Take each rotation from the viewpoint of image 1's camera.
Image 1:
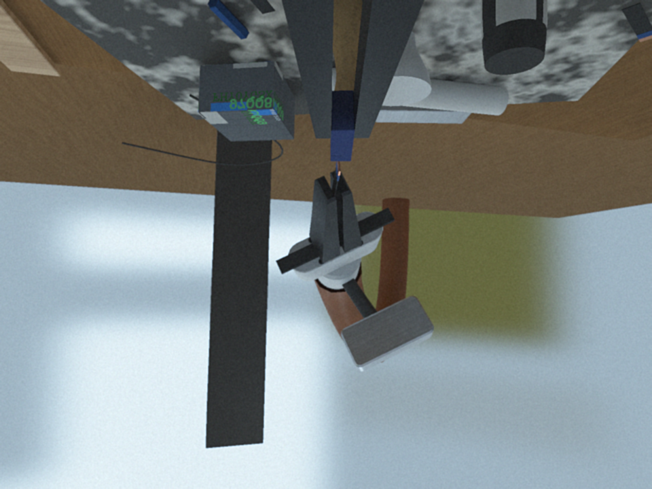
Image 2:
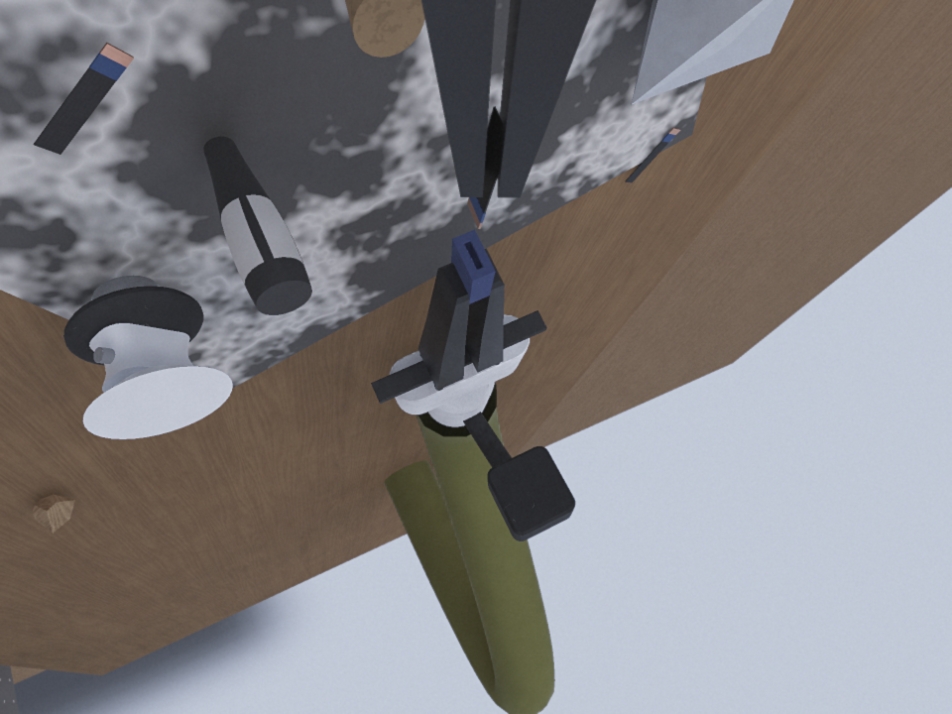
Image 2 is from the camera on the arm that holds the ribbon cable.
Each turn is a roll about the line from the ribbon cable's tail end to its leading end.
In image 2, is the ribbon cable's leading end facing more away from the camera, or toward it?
Away

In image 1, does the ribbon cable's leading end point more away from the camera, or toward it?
Toward

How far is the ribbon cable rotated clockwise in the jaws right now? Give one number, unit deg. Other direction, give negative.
22

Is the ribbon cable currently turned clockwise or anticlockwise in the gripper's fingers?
Clockwise
